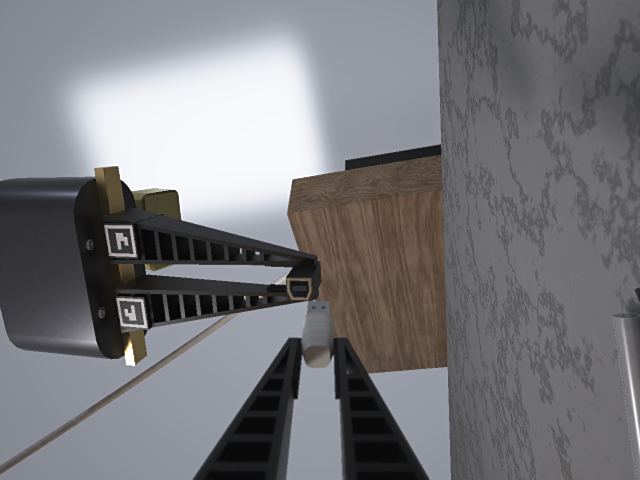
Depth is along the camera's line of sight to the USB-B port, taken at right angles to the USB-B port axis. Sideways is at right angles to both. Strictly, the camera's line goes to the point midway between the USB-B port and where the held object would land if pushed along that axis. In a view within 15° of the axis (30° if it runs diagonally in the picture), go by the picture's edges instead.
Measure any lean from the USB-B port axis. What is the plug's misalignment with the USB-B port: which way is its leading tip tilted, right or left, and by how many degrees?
Left, 8 degrees
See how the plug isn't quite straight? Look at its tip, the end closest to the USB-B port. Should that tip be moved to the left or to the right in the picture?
Right
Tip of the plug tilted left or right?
Left
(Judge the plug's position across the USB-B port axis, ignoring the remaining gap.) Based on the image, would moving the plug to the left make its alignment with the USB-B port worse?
No
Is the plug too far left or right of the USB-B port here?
right
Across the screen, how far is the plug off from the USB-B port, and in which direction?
10.6 mm to the right
